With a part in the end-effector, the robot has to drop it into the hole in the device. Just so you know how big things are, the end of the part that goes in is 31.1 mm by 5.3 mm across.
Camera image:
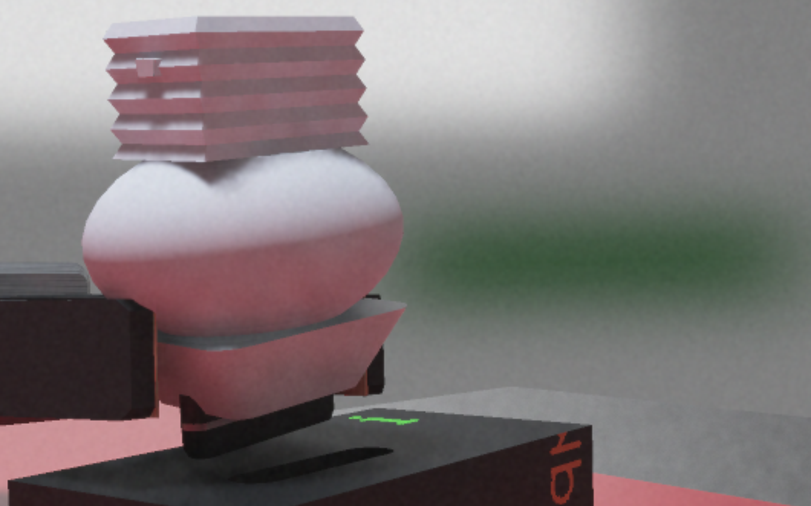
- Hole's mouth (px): (315, 464)
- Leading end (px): (262, 435)
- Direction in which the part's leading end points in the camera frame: [0.04, 0.98, 0.19]
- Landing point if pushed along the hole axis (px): (263, 456)
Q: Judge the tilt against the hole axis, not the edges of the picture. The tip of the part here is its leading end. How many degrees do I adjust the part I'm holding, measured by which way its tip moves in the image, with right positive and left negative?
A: -2°
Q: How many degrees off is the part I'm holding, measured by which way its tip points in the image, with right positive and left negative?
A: 2°
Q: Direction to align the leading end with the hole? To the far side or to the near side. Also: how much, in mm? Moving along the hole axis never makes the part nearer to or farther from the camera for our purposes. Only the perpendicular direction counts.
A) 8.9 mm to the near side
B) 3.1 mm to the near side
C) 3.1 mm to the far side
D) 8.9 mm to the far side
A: A
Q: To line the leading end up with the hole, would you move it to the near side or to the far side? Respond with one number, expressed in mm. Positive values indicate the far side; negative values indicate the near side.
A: -8.9
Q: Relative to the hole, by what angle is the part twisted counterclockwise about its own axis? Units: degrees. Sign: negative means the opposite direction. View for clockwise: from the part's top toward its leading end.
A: -5
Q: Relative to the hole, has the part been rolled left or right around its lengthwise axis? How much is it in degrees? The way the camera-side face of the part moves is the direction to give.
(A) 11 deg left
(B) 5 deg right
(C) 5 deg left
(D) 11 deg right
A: C
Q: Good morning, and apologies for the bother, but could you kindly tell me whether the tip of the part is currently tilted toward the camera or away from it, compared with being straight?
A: Away
